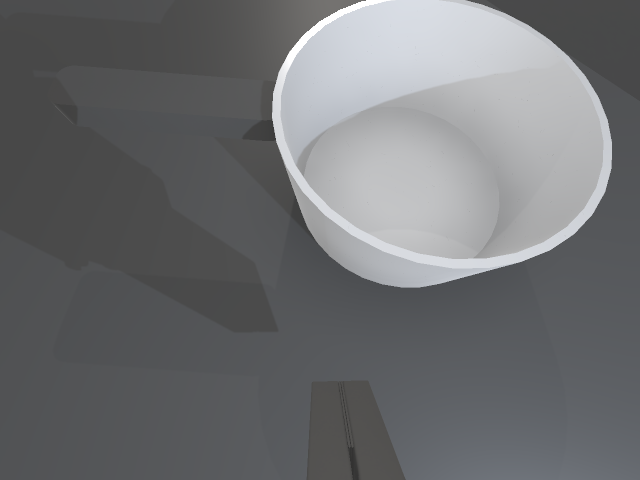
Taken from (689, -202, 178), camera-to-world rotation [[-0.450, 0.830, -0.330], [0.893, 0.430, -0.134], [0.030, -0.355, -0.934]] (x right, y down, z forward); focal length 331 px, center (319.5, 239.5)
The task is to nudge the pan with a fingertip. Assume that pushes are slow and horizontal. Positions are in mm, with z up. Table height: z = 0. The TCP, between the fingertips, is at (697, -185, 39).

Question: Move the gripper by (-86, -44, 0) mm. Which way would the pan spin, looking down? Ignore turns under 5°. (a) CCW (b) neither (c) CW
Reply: c

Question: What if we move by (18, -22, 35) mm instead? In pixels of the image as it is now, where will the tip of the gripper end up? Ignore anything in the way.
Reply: (251, 447)
